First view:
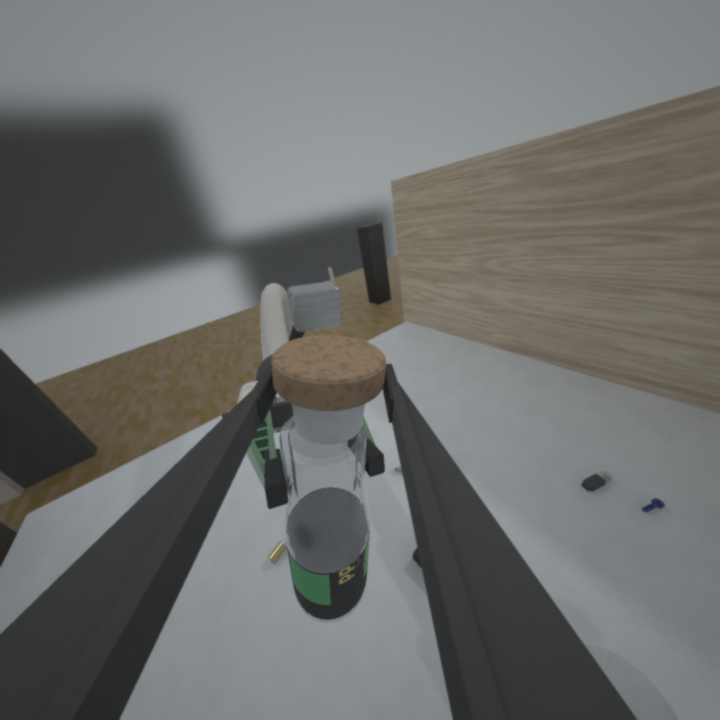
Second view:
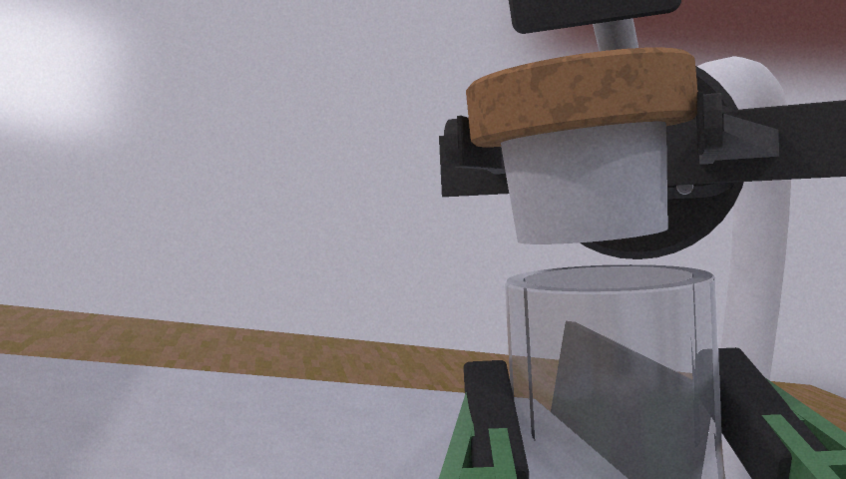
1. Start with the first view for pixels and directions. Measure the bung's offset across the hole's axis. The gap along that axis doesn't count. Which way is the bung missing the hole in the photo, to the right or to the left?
It's missing it to the right.
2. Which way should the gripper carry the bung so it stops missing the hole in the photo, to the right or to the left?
It should carry it to the left.
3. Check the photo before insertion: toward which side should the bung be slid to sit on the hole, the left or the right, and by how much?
The left, 2.4 mm
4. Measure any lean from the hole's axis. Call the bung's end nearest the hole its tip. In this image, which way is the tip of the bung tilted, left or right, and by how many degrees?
Left, 2.5 degrees
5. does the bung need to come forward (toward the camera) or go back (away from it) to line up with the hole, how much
back, 2.7 mm
